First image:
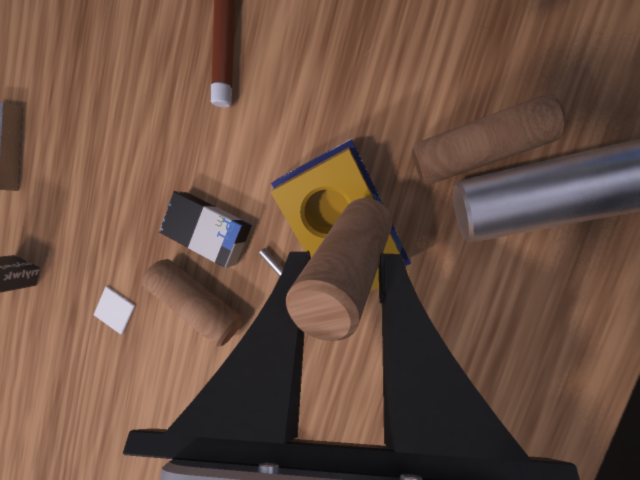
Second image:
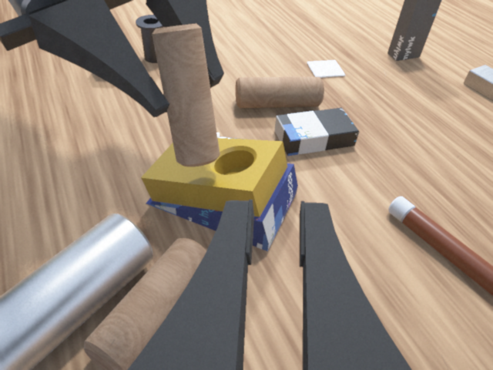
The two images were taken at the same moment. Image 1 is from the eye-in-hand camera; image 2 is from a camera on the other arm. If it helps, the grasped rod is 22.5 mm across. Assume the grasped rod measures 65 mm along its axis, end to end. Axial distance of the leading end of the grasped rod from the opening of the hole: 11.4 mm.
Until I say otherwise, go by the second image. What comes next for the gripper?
Tilt the grasped rod's back end 9° left and 15° towards the camera, pivoting on its leading end. Shift the grasped rod 17.4 mm right and 8.1 mm away from the camera. Then slide it straight in.
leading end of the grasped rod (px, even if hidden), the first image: (367, 219)
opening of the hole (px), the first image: (326, 213)
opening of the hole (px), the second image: (233, 159)
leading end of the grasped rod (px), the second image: (198, 160)
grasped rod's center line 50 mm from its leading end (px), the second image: (181, 59)
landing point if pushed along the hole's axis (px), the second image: (205, 177)
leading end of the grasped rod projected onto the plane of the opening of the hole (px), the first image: (366, 213)
